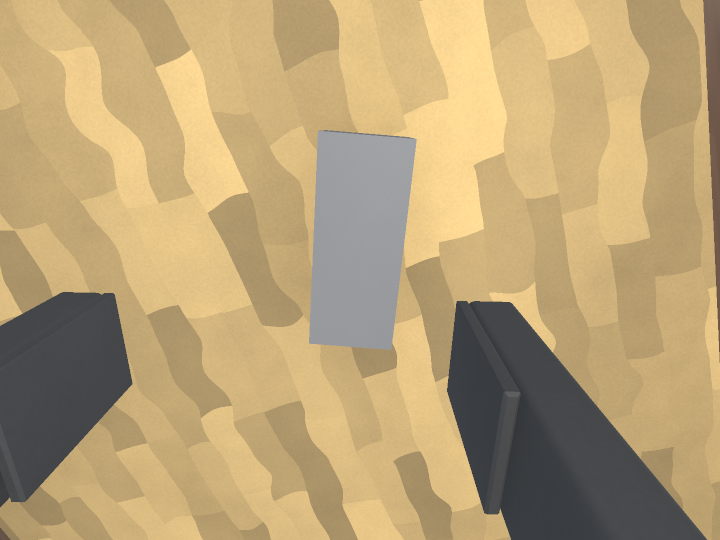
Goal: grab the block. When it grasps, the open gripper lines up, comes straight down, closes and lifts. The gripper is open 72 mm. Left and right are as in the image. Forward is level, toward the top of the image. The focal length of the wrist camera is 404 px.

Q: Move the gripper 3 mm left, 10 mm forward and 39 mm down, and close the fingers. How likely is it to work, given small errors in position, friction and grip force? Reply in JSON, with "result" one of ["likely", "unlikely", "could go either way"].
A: {"result": "likely"}
